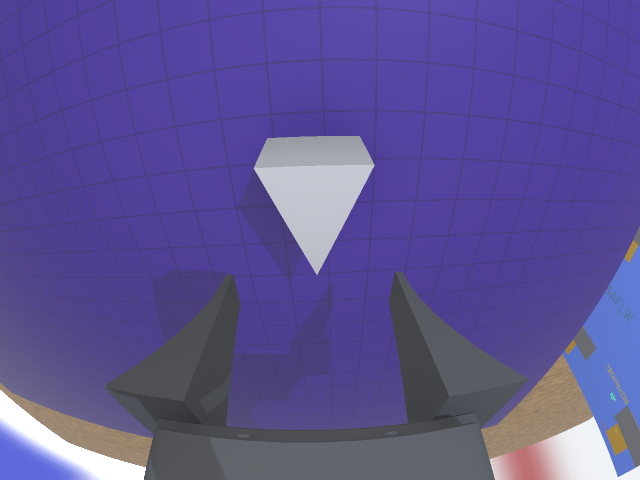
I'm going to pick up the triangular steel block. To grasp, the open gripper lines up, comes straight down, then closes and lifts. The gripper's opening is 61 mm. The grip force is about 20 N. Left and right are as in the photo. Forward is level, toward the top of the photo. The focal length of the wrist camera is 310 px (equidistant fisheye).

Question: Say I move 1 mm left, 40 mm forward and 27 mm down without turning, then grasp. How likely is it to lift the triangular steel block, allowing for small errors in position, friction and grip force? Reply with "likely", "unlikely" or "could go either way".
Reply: likely
